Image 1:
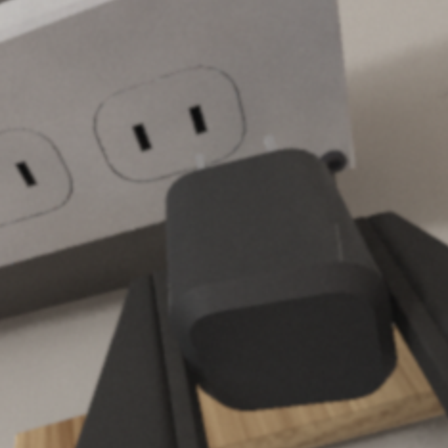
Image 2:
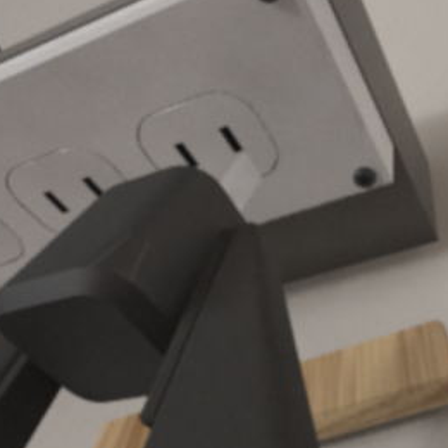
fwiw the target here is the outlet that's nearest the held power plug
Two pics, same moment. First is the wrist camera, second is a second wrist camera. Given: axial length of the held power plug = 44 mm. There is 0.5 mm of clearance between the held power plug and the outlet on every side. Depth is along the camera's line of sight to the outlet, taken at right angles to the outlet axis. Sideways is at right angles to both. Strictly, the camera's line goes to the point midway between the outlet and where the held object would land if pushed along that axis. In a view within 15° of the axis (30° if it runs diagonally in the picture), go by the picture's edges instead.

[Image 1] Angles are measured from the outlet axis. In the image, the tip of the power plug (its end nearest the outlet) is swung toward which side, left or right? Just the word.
right
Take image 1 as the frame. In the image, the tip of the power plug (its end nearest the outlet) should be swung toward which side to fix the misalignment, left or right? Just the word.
left
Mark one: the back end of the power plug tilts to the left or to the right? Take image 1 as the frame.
left
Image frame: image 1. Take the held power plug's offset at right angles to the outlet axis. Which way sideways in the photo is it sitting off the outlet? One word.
right
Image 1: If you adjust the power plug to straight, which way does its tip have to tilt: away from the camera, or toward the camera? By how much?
Toward the camera, 5 degrees
